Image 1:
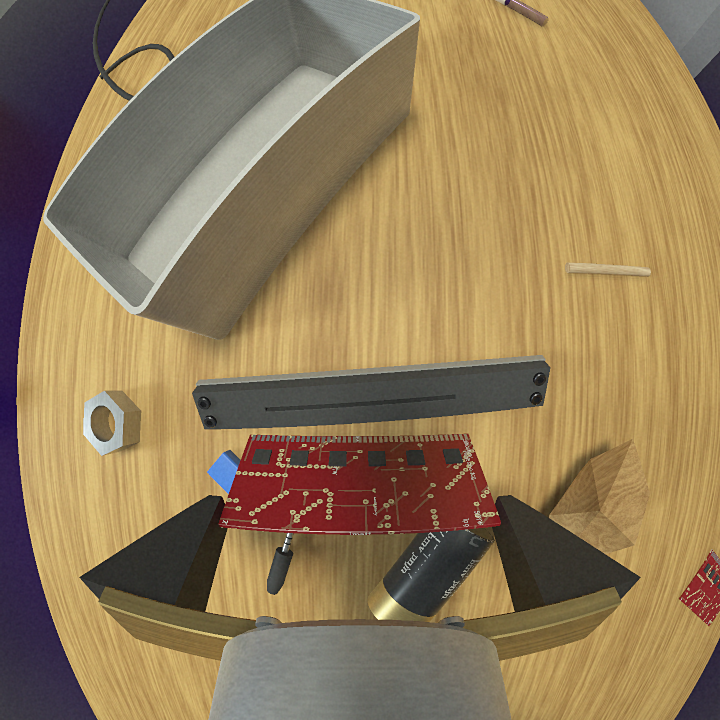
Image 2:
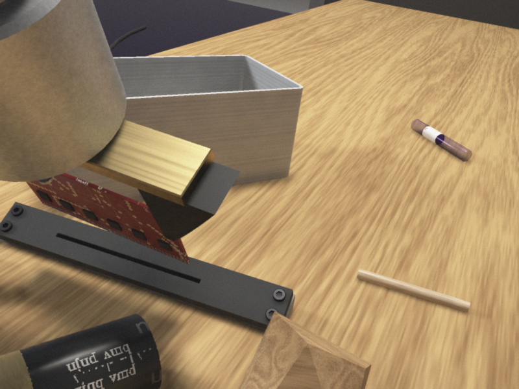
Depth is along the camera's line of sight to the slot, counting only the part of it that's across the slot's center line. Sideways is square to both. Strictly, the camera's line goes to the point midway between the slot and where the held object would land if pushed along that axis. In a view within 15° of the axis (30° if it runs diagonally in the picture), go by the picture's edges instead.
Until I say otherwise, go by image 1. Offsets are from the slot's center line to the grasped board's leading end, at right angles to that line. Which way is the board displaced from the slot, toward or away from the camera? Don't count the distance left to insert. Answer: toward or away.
toward

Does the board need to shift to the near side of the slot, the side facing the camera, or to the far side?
far

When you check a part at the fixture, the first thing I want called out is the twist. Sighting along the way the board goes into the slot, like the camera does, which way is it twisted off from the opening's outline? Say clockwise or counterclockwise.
clockwise
